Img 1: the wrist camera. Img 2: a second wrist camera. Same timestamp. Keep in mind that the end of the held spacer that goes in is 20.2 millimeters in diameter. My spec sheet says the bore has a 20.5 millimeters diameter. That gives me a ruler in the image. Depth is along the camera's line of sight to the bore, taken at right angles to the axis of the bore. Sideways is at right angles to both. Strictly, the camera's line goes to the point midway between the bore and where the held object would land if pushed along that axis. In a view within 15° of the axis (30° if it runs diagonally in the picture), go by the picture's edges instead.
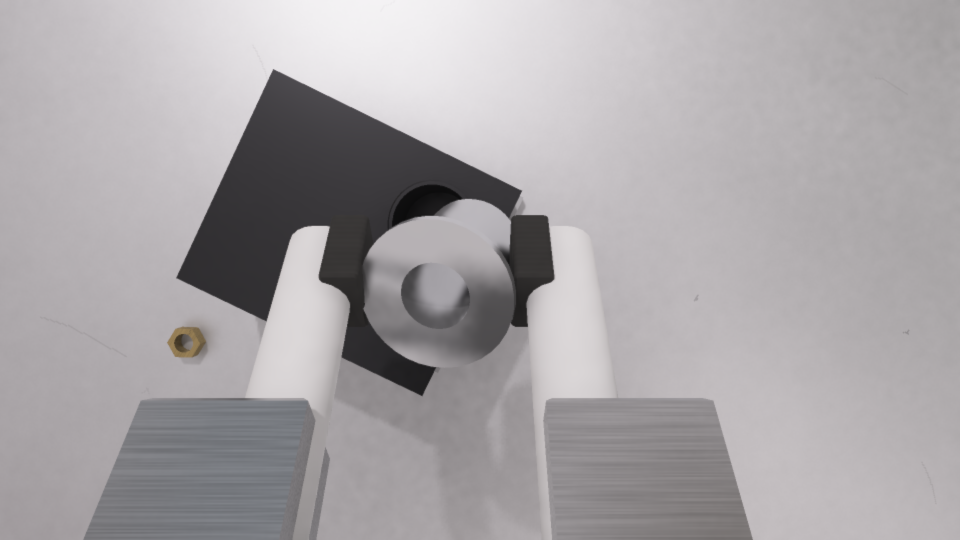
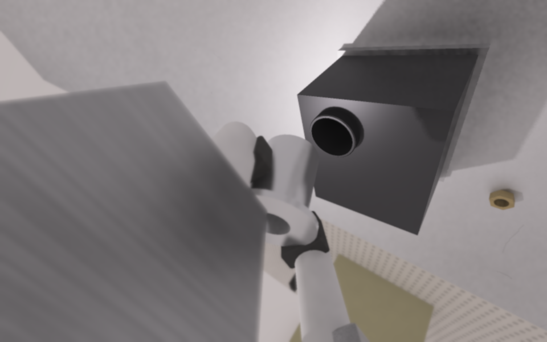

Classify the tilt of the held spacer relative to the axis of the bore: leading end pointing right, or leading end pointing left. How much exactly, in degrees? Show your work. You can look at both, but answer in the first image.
Leading end at [471, 245]
20 mm back along its center line: [447, 279]
If it were straight, that would be at [470, 247]
The difference has a component of 23.4 px left
At about 5.55 px/mm, that's 23.4 / 5.55 = 4.2 mm
Its tail end leans asin(4.2 / 20) = 12° that way, so its leading end points right
=> 12° right

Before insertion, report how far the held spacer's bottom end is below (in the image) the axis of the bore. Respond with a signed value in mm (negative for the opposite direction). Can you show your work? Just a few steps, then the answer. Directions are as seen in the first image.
Leading end at [471, 245], bore at [432, 224]
Gap along the axis ≈ 28.6 mm
Pushed straight in, it lands at [473, 244]
Its miss has a component of 20.0 px down in the image
Scale that way ≈ 3.93 px/mm
Offset = 20.0 / 3.93 = 5.1 mm
=> 5.1

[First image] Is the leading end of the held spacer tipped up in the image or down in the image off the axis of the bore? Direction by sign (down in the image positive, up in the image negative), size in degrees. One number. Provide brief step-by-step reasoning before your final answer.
Leading end at [471, 245]
20 mm back along its center line: [447, 279]
If it were straight, that would be at [470, 247]
The difference has a component of 32.9 px down in the image
At about 5.55 px/mm, that's 32.9 / 5.55 = 5.9 mm
Its tail end leans asin(5.9 / 20) = 17° that way, so its leading end points up in the image
=> -17
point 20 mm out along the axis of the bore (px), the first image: [425, 222]
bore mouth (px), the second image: [331, 137]
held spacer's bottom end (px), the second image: [291, 156]
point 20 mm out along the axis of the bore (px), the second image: [307, 165]
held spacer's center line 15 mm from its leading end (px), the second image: [280, 188]
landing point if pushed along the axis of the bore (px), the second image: [329, 115]
